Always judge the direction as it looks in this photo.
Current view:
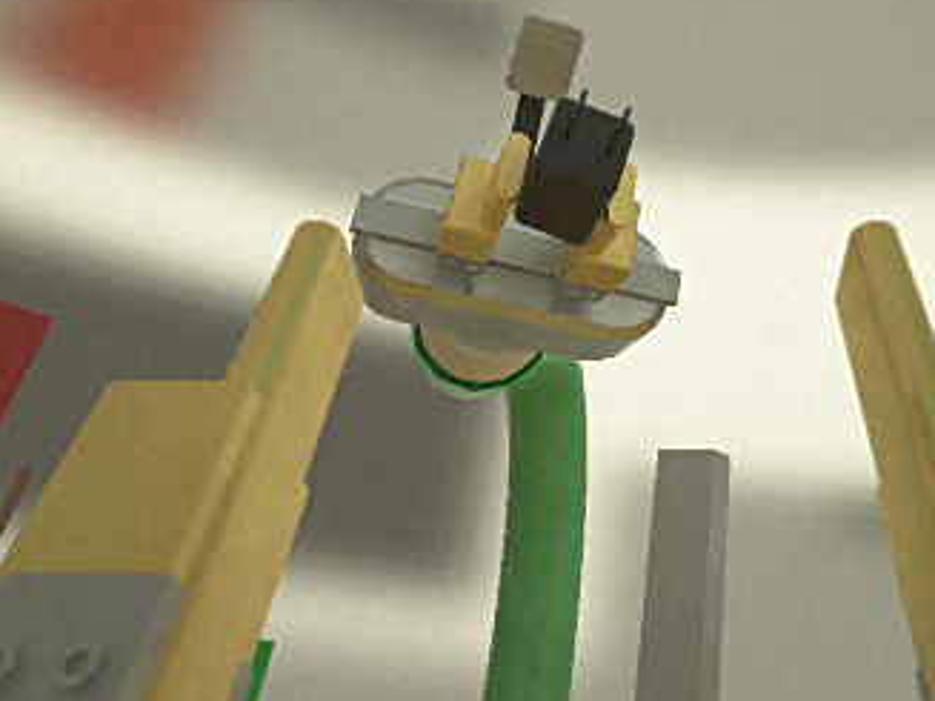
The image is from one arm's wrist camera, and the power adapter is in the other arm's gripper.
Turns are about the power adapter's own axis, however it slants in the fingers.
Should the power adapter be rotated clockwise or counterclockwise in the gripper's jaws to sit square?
counterclockwise

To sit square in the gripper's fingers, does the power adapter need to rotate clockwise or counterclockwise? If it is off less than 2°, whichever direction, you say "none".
counterclockwise
